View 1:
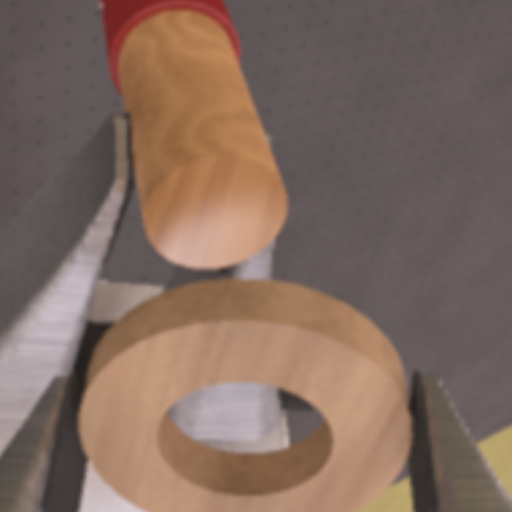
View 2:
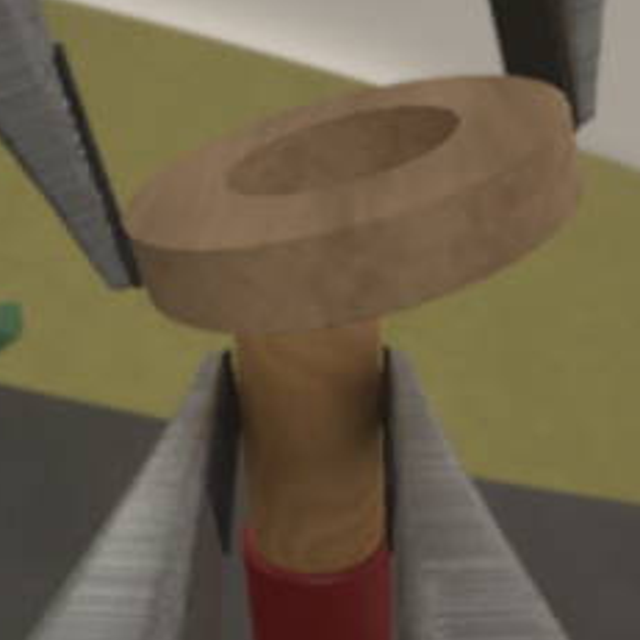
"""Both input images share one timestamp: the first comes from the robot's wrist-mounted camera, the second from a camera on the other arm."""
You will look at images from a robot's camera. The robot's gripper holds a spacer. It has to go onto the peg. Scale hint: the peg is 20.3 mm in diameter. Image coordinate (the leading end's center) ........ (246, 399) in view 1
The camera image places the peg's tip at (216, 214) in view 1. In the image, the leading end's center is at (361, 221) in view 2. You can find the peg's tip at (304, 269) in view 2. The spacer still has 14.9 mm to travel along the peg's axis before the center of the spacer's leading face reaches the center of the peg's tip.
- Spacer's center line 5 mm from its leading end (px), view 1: (245, 425)
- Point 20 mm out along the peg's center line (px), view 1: (244, 314)
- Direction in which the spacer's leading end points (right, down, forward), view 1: [-0.01, -0.67, 0.74]
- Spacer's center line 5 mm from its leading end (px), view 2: (349, 177)
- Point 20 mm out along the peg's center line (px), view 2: (299, 122)
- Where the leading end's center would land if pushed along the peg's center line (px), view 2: (362, 347)
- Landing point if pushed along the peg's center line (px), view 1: (228, 327)
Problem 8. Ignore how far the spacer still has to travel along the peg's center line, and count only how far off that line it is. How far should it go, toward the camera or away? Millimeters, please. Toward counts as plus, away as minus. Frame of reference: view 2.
-22 mm
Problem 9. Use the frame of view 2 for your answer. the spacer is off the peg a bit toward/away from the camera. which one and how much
toward, 22 mm
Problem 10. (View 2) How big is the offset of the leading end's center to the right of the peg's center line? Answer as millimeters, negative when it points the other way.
7
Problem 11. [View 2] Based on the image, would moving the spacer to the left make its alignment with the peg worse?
No
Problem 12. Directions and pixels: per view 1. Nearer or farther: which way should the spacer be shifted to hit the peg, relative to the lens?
Nearer
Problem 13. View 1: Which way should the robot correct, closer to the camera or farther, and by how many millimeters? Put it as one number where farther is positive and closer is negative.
-23 mm
